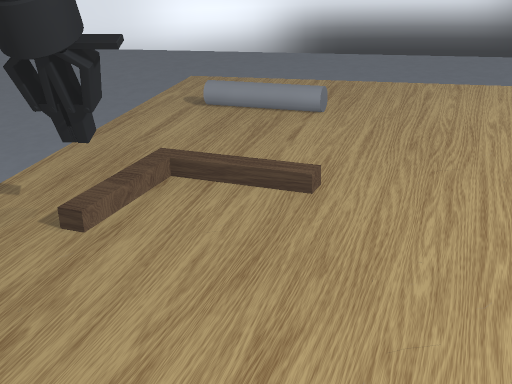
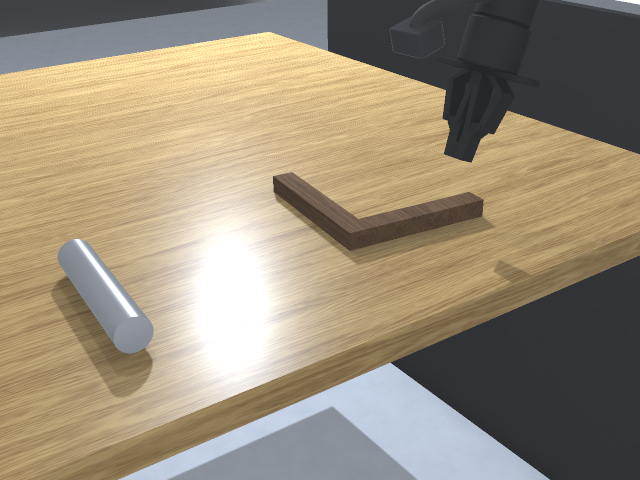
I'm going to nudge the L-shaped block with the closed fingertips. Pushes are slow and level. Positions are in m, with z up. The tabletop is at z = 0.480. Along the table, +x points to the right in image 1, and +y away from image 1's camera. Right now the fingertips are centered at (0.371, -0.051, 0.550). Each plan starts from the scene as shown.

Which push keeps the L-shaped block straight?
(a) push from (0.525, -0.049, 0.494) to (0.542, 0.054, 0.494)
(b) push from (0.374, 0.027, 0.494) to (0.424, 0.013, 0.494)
(b)

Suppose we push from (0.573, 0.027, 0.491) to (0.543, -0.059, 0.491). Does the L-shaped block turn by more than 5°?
Yes

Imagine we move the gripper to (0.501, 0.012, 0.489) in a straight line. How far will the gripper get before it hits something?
About 0.136 m

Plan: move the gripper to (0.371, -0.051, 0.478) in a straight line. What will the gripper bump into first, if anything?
The L-shaped block

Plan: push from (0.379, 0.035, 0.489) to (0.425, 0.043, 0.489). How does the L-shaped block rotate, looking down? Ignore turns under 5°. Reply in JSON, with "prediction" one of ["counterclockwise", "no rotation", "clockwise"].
{"prediction": "clockwise"}

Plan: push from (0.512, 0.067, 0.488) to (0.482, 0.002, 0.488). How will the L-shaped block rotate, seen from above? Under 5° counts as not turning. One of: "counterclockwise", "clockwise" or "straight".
clockwise

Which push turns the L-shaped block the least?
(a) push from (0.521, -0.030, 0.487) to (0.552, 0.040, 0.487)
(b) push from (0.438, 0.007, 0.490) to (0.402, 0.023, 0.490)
(b)
